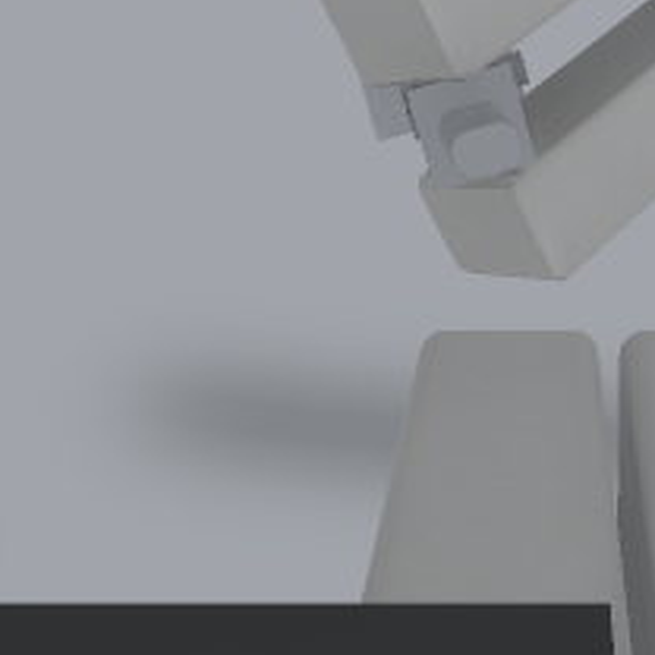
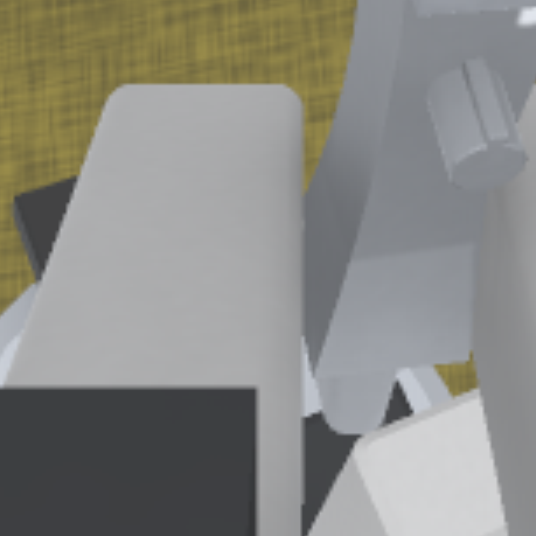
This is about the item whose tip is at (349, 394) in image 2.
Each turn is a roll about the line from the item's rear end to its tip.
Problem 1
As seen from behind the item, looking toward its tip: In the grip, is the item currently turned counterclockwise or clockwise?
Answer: counterclockwise

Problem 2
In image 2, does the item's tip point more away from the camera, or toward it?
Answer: away

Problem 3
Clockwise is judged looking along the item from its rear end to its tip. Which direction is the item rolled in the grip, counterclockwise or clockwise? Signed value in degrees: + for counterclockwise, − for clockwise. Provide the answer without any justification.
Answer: +10.5
